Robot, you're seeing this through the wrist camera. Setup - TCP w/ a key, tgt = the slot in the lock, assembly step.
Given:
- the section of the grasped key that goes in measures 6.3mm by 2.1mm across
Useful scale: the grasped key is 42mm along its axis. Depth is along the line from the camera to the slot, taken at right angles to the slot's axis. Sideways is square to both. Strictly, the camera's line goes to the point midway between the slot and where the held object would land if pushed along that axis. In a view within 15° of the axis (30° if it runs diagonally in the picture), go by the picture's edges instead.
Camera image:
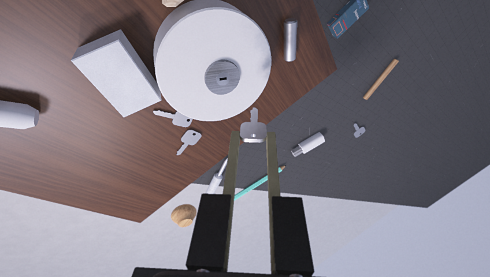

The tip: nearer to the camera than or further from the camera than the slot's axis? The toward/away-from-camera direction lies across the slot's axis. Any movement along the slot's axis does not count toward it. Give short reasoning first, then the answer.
Tip at (254, 108), slot at (223, 78)
Gap along the axis ≈ 23.8 mm
Pushed straight in, it lands at (244, 94)
Its miss has a component of 25.4 px further from the camera
Scale that way ≈ 0.94 px/mm
Offset = 25.4 / 0.94 = 27.0 mm
Answer: Further
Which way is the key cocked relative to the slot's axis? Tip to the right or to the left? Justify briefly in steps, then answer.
Tip at (254, 108)
30 mm back along its center line: (253, 130)
If it were straight, that would be at (268, 129)
The difference has a component of 13.0 px to the left
At about 1.29 px/mm, that's 13.0 / 1.29 = 10.1 mm
Its tail end leans asin(10.1 / 30) = 20° that way, so its tip points to the right
Answer: Right
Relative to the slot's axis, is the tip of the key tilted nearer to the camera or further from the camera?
Further
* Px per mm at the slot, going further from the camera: 1.0
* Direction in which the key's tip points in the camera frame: [0.05, -0.67, 0.74]
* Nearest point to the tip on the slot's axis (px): (231, 92)
